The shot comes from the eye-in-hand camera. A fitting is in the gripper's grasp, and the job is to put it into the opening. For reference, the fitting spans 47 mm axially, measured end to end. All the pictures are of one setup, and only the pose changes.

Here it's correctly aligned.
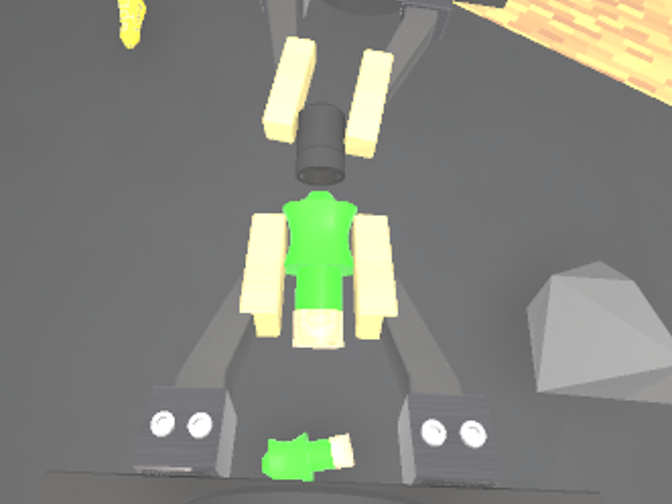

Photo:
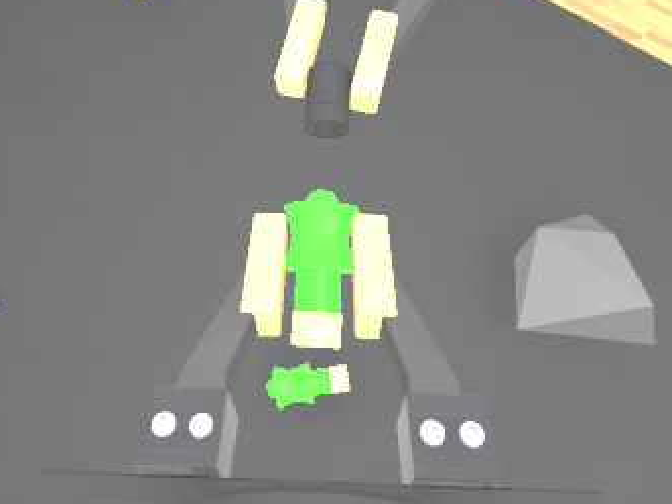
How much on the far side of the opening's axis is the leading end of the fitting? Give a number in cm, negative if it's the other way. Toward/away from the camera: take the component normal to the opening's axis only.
-1.17
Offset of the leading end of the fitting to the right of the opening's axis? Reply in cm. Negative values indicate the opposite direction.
-0.06
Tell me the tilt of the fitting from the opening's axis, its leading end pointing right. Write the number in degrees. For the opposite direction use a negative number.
0
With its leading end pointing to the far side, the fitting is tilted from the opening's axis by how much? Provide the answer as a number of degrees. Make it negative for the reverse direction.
0
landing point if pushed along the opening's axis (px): (325, 115)
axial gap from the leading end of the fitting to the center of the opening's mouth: 2.71 cm

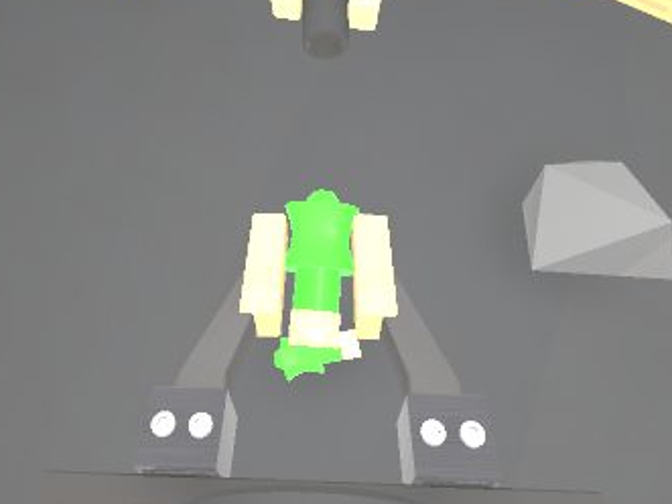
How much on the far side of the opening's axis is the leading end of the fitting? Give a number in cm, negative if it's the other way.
0.39
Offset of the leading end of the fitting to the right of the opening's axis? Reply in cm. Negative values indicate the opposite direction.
-0.17
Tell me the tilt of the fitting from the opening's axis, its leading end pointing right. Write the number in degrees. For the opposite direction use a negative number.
5
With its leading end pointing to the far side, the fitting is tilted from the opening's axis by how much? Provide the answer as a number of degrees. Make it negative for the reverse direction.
-1
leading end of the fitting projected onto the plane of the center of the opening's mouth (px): (321, 52)
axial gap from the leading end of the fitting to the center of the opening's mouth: 5.35 cm

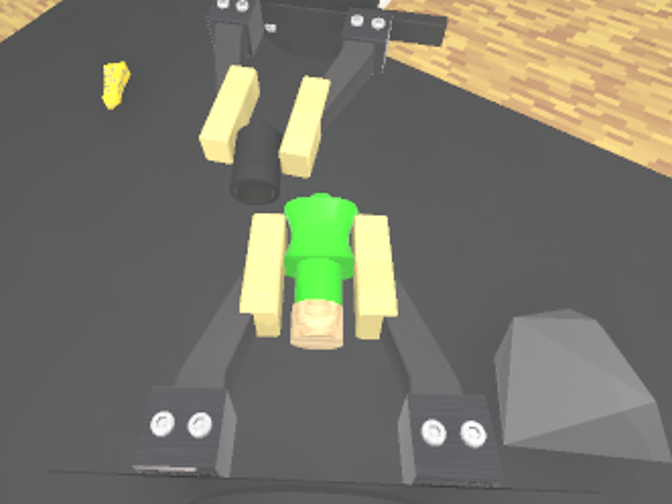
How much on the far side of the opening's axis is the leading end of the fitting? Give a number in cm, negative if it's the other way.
0.07
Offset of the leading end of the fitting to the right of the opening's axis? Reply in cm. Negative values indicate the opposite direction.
2.20
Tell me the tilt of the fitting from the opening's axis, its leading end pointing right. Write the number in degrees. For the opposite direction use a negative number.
1
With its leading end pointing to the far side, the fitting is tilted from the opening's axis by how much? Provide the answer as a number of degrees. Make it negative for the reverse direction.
1
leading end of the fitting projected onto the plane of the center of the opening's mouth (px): (321, 197)
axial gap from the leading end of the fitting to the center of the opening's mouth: 0.02 cm

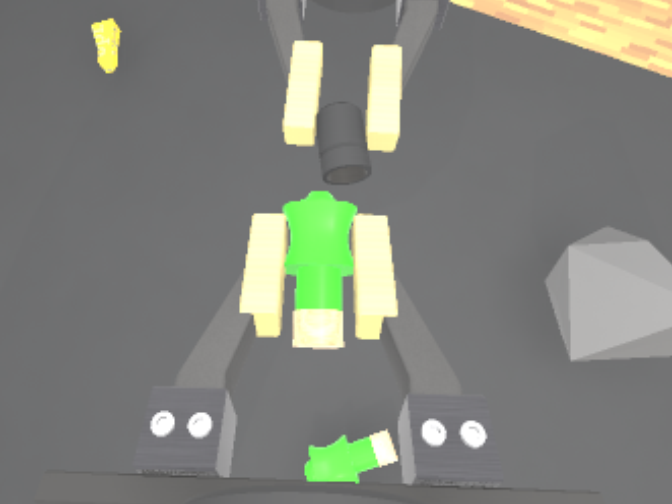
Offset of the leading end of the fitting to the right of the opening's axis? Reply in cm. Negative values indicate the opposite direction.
-0.96
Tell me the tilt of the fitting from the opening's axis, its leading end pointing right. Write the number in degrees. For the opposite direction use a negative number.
8
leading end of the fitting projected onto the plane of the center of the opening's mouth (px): (317, 178)
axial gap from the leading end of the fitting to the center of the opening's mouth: 0.58 cm
